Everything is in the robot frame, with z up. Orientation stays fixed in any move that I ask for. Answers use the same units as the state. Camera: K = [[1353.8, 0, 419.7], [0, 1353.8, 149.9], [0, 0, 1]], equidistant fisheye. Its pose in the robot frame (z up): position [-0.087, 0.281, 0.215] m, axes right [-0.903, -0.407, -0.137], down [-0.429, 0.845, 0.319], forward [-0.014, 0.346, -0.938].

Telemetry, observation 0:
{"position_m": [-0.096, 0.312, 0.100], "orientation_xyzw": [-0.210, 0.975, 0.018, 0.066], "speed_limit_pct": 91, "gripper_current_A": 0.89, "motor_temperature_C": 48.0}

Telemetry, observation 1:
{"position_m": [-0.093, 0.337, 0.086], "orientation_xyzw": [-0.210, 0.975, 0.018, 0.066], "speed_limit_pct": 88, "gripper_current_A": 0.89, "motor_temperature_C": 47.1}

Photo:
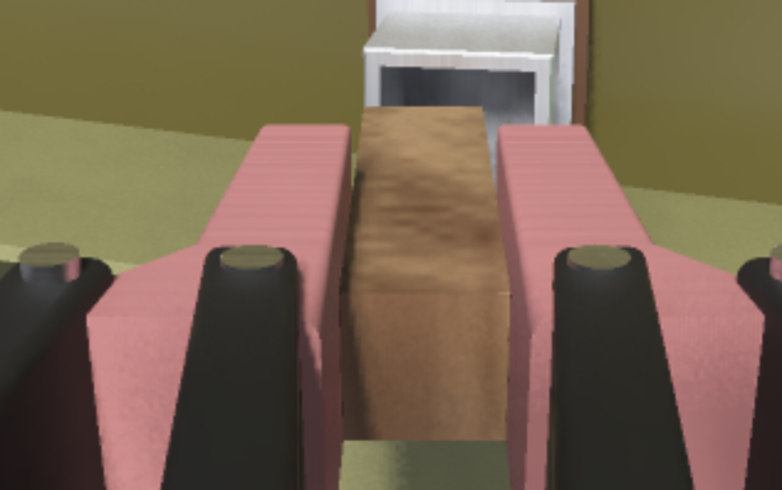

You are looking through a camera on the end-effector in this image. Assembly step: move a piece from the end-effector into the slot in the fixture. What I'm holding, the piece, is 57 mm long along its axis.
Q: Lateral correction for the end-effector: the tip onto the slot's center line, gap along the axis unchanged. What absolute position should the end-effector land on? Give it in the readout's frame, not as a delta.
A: [-0.096, 0.334, 0.086]
